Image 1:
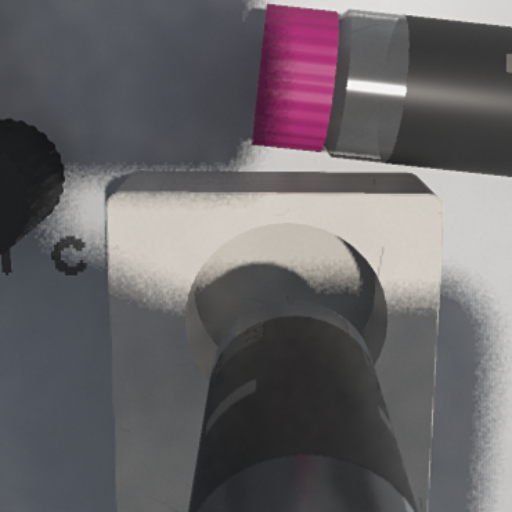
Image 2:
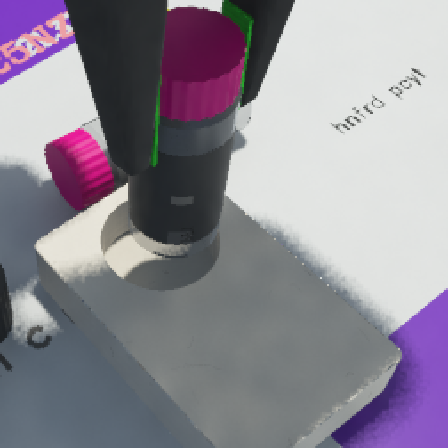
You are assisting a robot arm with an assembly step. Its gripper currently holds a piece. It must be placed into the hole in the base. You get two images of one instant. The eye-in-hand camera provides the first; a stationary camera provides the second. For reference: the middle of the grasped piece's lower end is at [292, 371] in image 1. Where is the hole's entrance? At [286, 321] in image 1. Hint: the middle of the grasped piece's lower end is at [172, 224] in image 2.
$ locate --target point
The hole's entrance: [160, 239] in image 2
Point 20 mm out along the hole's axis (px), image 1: [289, 371]
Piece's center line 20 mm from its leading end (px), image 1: [296, 437]
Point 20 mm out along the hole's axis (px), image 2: [162, 198]
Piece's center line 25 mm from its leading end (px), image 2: [178, 168]
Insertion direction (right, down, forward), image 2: [0.06, 0.59, 0.81]
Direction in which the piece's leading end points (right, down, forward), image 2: [0.06, 0.58, 0.81]
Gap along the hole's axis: 11.4 mm
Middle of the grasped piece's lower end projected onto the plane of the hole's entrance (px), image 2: [170, 247]
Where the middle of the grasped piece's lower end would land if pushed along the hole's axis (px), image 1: [290, 342]
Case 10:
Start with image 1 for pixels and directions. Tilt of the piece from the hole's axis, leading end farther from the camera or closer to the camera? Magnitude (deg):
0.6° closer
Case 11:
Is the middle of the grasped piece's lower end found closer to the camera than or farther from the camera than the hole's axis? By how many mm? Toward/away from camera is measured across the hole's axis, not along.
4.1 mm farther
